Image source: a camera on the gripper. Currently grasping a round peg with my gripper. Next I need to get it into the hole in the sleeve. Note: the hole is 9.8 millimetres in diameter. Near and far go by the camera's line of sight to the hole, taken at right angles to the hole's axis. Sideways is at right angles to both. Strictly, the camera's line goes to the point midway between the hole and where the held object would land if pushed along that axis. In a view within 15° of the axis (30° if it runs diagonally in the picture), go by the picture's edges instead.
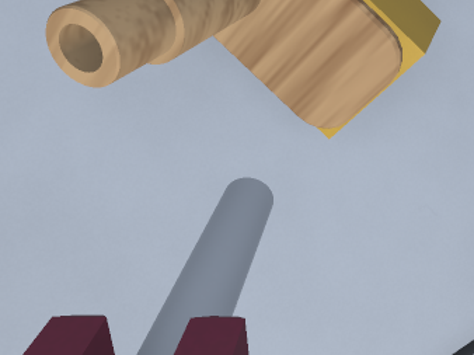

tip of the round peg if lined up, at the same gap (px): (74,51)

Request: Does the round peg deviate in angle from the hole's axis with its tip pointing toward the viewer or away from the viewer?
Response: away

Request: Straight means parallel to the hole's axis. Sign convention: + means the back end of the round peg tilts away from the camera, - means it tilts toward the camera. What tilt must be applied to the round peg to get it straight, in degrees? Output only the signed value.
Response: +14
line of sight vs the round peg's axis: 41°
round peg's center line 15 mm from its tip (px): (219,264)

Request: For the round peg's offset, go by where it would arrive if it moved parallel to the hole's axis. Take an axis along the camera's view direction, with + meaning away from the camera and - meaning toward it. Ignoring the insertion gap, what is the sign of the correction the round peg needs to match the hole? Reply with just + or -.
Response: +
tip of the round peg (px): (248,198)
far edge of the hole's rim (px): (68,61)
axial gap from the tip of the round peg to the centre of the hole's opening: 1 mm
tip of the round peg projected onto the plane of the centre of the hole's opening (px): (252,193)
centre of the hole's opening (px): (80,48)
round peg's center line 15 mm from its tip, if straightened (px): (196,265)
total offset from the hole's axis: 42 mm
